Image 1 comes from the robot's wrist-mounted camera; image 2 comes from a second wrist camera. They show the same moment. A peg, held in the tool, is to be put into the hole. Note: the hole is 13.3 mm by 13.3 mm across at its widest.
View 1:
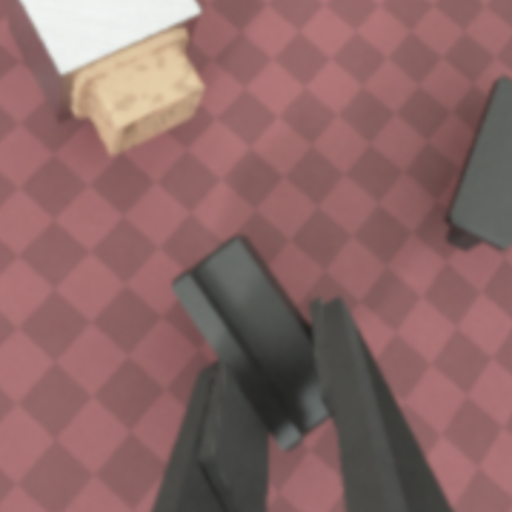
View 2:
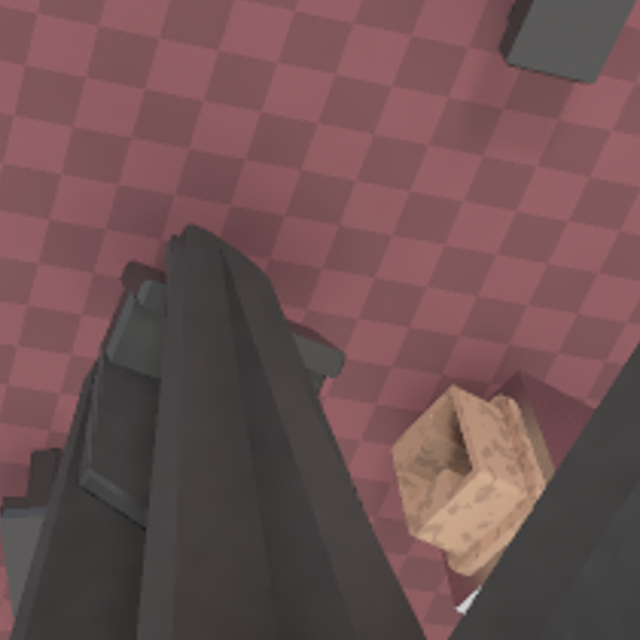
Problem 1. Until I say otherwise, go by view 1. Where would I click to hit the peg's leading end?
(209, 254)
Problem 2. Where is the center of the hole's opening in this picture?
(157, 122)
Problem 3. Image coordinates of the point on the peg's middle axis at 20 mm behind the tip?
(282, 359)
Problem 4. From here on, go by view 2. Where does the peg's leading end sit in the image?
(317, 384)
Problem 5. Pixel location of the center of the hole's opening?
(433, 458)
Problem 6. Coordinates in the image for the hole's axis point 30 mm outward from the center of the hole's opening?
(267, 379)
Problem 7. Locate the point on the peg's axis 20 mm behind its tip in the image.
(192, 337)
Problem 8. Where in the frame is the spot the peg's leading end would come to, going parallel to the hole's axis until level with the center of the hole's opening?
(447, 446)
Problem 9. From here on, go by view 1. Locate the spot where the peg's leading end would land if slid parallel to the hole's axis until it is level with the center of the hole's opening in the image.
(140, 130)
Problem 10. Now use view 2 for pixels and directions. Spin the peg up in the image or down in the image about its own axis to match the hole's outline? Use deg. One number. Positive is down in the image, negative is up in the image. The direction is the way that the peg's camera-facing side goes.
31.5
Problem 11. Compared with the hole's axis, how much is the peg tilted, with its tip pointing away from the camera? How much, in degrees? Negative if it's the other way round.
-3.7
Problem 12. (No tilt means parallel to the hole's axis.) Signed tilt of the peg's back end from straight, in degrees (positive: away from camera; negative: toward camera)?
+3.7°
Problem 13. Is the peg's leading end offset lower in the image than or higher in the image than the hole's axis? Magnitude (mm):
2.3 mm higher
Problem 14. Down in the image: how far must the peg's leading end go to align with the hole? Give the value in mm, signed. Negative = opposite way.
2.3
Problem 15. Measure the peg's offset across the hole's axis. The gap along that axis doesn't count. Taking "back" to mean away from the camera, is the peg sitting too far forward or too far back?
too far forward
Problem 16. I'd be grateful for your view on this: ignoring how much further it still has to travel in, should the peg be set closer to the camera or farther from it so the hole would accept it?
farther
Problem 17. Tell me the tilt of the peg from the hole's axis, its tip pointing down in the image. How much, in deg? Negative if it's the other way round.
-4.7
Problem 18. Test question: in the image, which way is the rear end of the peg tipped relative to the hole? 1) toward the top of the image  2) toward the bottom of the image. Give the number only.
2
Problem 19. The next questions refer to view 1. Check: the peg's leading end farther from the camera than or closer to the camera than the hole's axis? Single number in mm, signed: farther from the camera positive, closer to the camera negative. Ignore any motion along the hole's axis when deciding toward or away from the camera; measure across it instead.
-1.0
